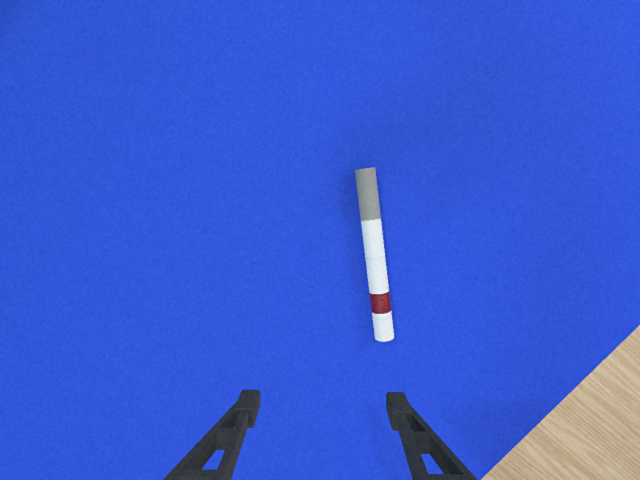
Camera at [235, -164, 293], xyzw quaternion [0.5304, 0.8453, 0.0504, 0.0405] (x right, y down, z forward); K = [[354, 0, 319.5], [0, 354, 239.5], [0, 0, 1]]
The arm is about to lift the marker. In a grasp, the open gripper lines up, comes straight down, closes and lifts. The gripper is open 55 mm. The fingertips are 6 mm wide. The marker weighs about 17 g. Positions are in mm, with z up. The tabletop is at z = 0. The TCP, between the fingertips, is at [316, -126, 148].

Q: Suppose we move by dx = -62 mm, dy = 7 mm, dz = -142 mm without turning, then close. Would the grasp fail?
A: No

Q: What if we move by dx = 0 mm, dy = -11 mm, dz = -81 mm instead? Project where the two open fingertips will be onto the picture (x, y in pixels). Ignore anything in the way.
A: [267, 322] and [350, 323]

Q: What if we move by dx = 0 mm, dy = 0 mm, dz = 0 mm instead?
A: [259, 398] and [385, 400]
